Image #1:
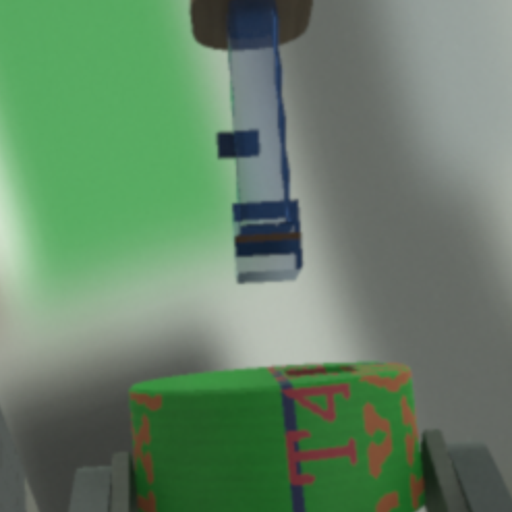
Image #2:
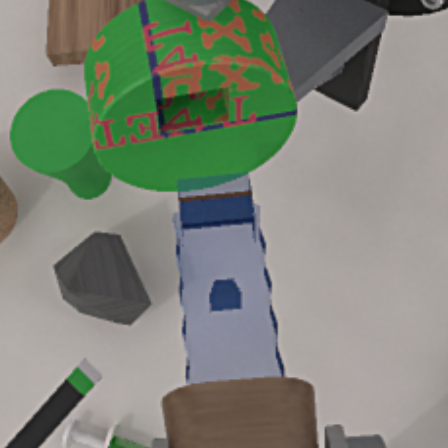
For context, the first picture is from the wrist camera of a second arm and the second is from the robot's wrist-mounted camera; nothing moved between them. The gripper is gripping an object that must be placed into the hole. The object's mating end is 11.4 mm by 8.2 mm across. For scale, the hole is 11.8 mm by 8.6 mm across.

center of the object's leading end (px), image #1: [268, 276]
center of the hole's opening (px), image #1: [319, 370]
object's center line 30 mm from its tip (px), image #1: [253, 58]
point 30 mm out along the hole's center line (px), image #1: [295, 141]
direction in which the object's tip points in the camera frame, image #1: [0.04, 0.98, -0.18]
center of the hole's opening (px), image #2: [193, 110]
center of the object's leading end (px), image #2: [213, 189]
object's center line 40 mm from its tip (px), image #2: [240, 431]
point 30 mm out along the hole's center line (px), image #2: [227, 270]
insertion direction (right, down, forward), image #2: [-0.13, -0.86, 0.50]
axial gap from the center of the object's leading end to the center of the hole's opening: 12.5 mm
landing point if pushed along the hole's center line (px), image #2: [200, 129]
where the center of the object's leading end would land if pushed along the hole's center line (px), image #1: [277, 374]

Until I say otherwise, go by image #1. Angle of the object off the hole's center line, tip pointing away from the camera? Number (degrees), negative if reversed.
-5.1

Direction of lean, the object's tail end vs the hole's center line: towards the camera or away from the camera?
away

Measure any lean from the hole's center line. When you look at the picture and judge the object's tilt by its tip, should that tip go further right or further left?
The tip should go further right.

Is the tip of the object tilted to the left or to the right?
The tip is tilted to the left.

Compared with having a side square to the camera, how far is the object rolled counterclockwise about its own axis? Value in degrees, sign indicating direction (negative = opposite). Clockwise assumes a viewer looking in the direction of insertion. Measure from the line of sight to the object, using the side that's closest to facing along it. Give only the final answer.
+2.7

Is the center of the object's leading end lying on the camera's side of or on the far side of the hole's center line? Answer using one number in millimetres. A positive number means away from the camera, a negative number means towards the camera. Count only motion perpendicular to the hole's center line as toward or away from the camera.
-1.3

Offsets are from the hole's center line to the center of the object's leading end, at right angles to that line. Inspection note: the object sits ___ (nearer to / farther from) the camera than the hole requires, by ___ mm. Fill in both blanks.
Nearer to, 1.3 mm

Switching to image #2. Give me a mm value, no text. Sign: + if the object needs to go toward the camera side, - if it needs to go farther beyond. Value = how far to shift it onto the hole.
5.5

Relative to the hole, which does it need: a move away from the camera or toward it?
toward

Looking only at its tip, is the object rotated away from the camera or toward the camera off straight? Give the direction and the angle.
Away from the camera, 2.4°

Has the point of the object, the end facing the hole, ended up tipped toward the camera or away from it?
Away from it
